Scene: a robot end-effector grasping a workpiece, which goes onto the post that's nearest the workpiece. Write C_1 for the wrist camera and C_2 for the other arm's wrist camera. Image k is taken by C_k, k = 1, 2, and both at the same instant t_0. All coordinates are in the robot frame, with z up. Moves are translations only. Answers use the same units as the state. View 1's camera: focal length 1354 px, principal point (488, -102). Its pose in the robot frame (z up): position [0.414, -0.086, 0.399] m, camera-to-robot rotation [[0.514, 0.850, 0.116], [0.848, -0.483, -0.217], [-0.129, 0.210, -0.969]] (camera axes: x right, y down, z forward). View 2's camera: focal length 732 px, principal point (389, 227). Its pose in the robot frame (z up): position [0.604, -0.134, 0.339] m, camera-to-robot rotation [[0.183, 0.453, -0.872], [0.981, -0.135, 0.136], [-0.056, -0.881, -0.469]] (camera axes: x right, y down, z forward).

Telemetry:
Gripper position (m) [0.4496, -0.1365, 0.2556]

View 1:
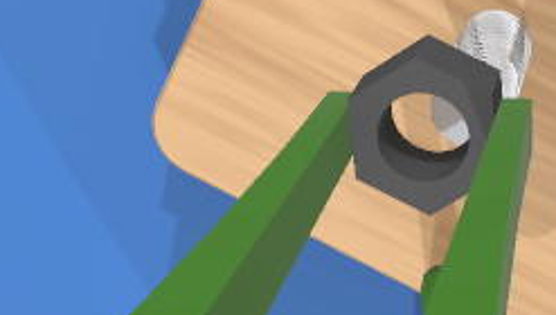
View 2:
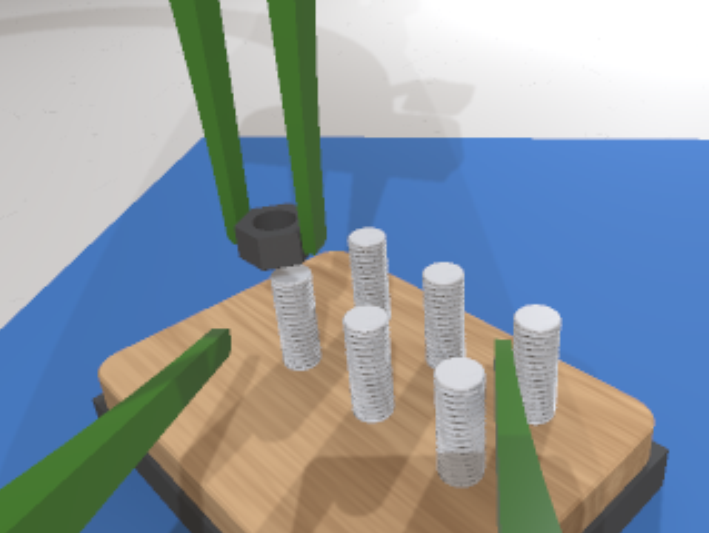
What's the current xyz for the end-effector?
[0.4496, -0.1365, 0.2556]
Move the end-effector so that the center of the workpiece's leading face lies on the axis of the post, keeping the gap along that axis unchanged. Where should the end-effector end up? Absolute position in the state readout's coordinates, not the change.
[0.4528, -0.1344, 0.2556]
